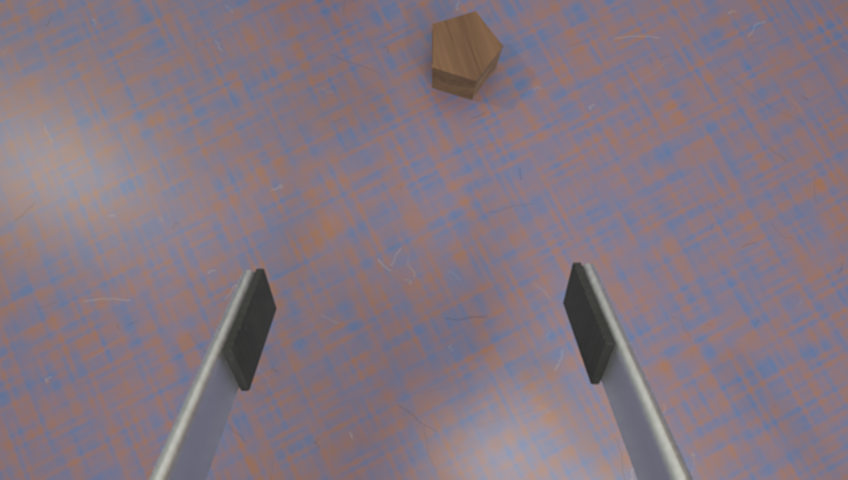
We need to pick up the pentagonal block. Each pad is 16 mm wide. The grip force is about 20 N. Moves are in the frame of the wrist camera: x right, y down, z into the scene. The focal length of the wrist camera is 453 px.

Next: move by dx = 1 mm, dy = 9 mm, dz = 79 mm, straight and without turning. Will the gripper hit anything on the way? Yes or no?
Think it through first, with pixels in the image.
Path of the gripper's tip: (418, 285) to (422, 288)
Height above the table: 97 mm to 17 mm
Nothing is in the way.
Answer: No
